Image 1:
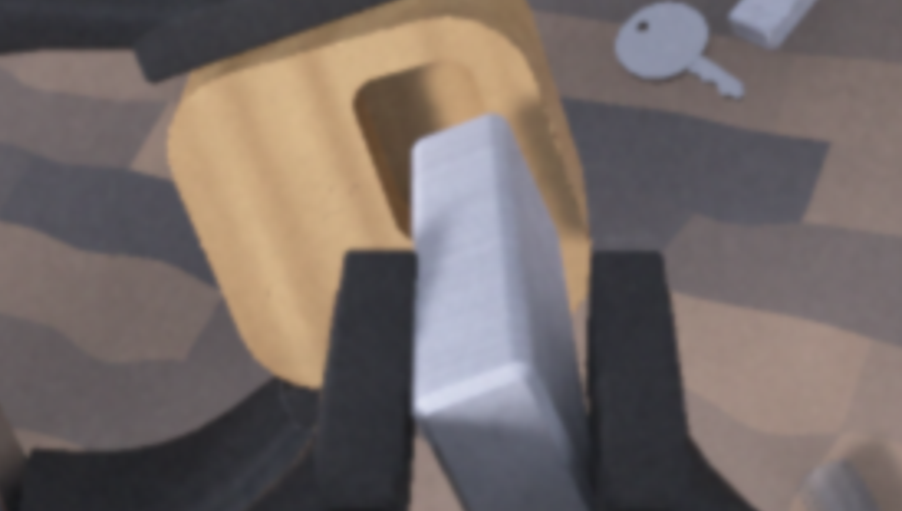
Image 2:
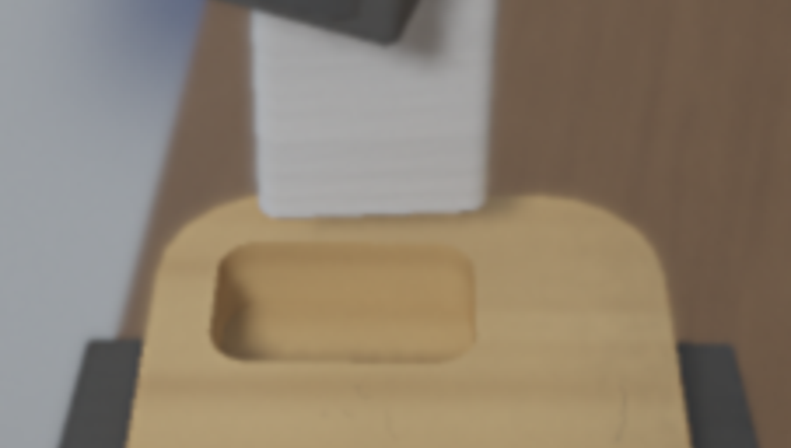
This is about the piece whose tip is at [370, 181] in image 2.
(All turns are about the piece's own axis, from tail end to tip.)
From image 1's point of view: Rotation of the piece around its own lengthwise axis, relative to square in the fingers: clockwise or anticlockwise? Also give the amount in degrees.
Anticlockwise, 22 deg
